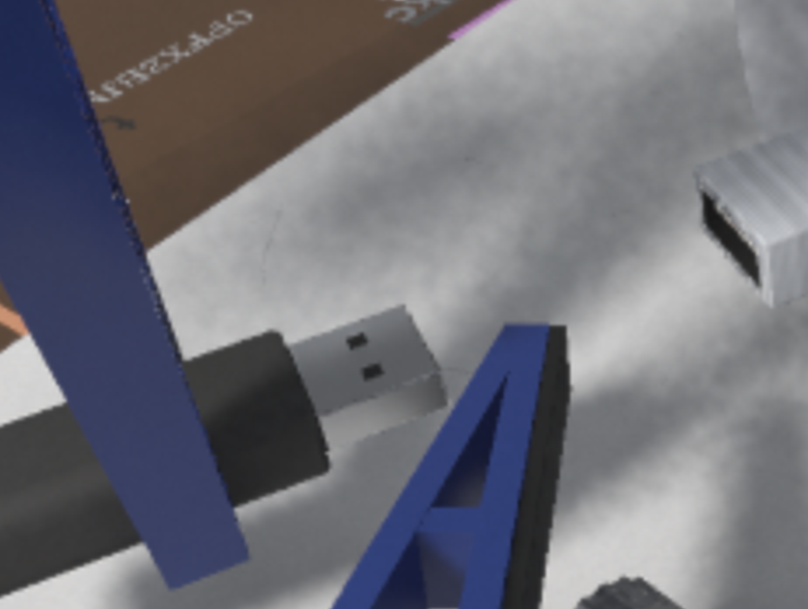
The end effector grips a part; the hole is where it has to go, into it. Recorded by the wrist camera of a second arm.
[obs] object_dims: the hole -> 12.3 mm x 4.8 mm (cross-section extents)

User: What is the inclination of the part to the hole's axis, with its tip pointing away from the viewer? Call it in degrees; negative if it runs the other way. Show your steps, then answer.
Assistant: If it were straight, the part would be seen about 84° from end-on
It's seen about 84° from end-on
Its back end leans 84 - 84 = 0°
Answer: 0
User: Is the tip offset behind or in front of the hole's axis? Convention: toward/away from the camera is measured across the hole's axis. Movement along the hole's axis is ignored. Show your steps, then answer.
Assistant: Tip at (427, 353), hole at (730, 236)
Gap along the axis ≈ 30.4 mm
Pushed straight in, it lands at (713, 249)
Its miss has a component of 20.2 px away from the viewer
Scale that way ≈ 3.08 px/mm
Offset = 20.2 / 3.08 = 6.6 mm
Answer: Behind
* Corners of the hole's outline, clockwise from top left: (700, 186), (757, 249), (761, 289), (705, 225)
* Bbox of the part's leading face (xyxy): [404, 302, 451, 407]
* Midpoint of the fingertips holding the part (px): (184, 486)
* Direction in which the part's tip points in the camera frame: [0.90, -0.33, 0.27]
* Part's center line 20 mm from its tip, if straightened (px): (221, 429)
